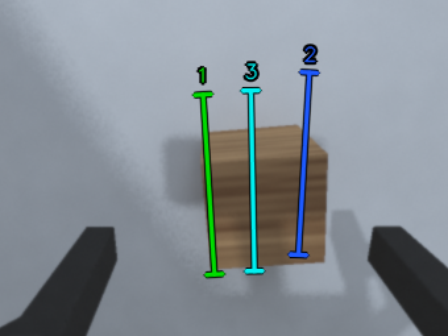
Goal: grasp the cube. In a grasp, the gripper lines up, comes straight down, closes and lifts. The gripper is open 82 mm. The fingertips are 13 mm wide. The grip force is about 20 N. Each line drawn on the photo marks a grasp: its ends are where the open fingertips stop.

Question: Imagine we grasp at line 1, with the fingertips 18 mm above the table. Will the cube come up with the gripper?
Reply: Yes
